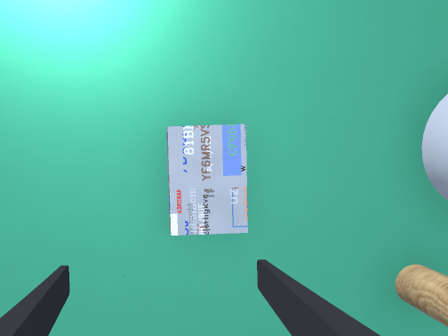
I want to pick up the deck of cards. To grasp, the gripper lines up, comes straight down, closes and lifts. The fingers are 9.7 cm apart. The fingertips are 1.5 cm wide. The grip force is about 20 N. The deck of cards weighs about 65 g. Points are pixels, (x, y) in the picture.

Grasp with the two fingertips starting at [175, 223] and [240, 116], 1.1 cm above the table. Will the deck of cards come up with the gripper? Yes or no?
No
